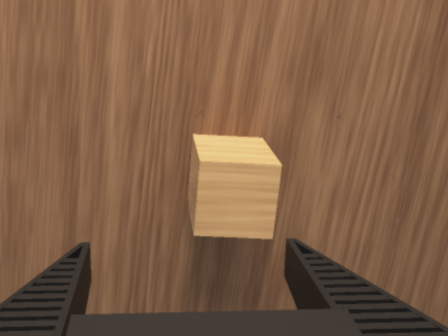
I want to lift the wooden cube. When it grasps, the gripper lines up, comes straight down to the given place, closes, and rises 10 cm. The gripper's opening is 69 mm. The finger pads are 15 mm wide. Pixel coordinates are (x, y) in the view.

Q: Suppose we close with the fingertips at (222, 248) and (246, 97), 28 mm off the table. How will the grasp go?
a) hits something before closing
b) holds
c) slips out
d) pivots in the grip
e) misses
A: b
